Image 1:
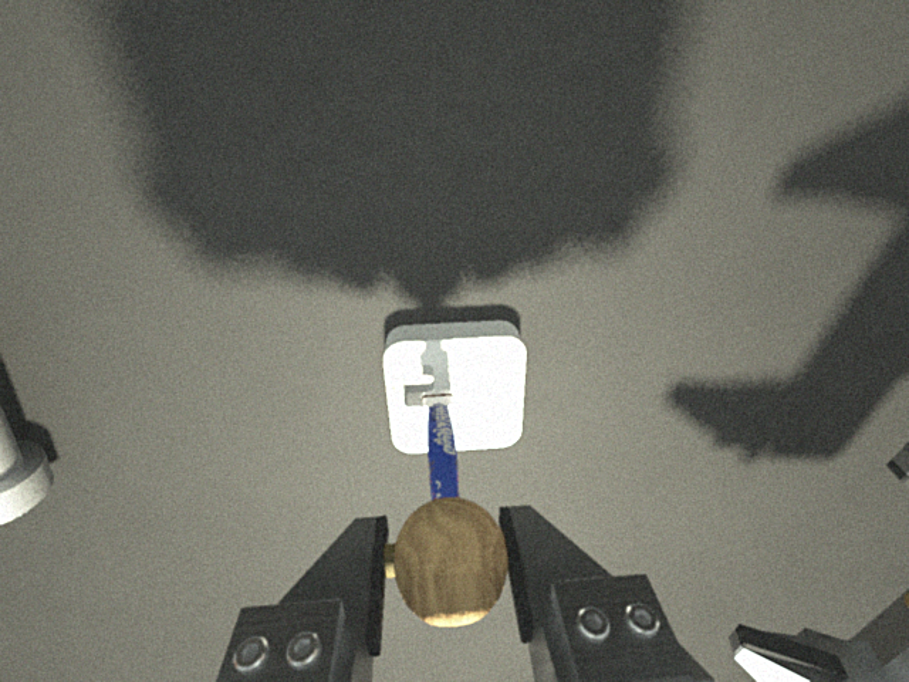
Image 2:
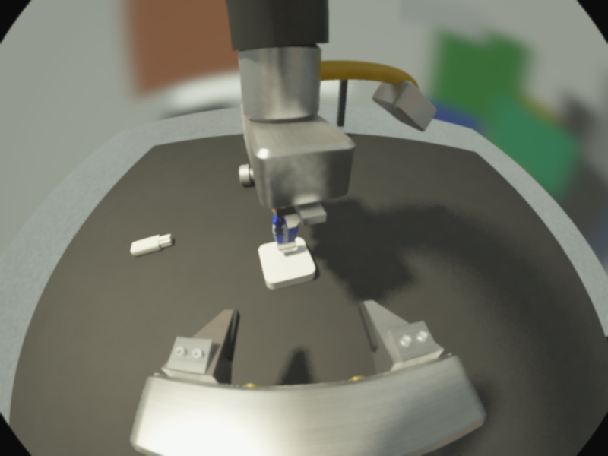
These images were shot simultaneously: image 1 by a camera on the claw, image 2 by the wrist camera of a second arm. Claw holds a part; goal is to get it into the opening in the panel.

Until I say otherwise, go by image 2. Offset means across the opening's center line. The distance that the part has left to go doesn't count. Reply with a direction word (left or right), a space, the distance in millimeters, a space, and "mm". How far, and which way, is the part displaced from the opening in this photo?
left 2.4 mm

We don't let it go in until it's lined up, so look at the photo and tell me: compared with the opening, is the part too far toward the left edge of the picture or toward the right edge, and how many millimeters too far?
Toward the left edge, 2.4 mm

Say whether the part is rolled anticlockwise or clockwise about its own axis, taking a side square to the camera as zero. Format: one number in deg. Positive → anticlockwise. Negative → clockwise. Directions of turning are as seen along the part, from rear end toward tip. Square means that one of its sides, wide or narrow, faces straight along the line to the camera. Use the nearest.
13

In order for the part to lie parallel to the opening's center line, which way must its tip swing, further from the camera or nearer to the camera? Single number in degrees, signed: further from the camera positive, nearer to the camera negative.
-1

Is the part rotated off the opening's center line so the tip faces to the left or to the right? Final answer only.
left

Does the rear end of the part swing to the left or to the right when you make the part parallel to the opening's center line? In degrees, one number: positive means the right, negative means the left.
-2

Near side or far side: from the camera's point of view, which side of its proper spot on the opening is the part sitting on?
Near side

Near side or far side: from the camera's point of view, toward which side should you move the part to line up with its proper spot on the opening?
Far side

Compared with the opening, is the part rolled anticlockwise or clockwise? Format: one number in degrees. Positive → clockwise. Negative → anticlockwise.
0
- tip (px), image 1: (437, 405)
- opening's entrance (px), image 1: (418, 386)
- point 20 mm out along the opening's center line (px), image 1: (417, 424)
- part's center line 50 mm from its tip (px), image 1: (448, 531)
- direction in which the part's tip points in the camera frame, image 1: [-0.08, -0.46, 0.89]
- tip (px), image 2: (286, 248)
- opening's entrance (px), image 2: (288, 247)
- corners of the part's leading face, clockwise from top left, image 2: (278, 246), (291, 244), (293, 250), (280, 252)
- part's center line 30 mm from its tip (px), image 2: (285, 226)
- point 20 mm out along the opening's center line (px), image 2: (287, 233)
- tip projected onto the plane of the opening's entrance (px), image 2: (286, 252)
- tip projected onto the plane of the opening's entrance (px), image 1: (436, 394)

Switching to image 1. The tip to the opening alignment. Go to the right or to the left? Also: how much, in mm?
left, 6.4 mm

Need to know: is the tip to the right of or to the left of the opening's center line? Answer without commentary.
right
